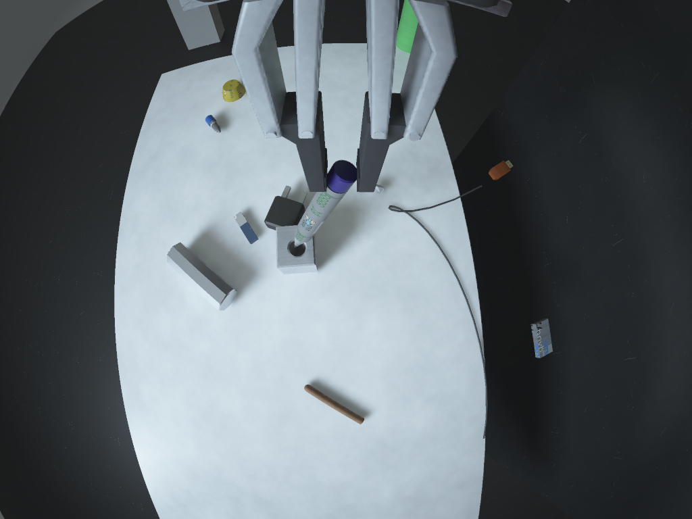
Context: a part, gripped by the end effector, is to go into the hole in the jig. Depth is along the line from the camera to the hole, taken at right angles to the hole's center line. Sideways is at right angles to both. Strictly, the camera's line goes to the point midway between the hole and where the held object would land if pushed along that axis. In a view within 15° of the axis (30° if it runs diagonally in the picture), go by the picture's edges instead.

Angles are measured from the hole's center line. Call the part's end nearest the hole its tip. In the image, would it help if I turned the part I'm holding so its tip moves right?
Yes

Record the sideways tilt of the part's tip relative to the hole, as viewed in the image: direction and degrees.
Left, 20°

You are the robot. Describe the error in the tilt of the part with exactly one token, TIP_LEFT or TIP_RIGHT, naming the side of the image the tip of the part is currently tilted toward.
TIP_LEFT
